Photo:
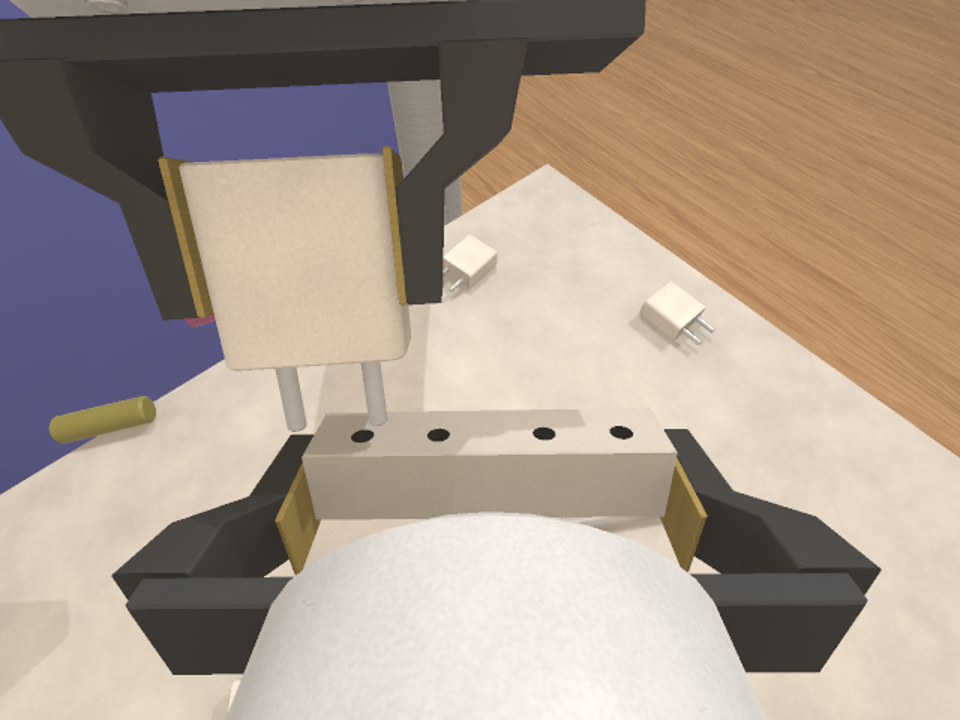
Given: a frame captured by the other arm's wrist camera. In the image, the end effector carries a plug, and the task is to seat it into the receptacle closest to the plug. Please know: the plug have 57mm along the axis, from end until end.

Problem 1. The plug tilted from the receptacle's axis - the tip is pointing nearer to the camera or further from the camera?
Nearer
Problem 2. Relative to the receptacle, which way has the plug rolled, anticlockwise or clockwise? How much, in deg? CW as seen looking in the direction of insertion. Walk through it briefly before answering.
Across its tip, its midline runs from (288, 429) to (387, 422)
Matched to the receptacle, that would run from (289, 427) to (386, 423)
So it's rolled about 4° anticlockwise
Answer: Anticlockwise, 4°
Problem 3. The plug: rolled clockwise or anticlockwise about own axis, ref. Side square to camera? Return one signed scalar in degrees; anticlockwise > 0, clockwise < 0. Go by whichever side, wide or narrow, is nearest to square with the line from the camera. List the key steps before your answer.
Across its tip, its midline runs from (288, 429) to (387, 422)
Square to the camera, that would run from (286, 435) to (387, 416)
So it's rolled about 16° clockwise
Answer: -16
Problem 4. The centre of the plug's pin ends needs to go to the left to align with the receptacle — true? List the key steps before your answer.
Tip at (338, 425), receptacle at (400, 435)
Gap along the axis ≈ 6.0 mm
Pushed straight in, it lands at (342, 446)
Its miss has a component of 59.4 px to the left
Scale that way ≈ 4.19 px/mm
Offset = 59.4 / 4.19 = 14.2 mm
Answer: No
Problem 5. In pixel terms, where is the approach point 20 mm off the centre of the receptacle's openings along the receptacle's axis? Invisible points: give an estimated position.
(392, 363)
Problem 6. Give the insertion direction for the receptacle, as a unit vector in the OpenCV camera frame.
[0.02, 0.90, 0.44]
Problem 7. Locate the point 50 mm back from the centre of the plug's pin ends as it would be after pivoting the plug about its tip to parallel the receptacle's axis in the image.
(297, 203)
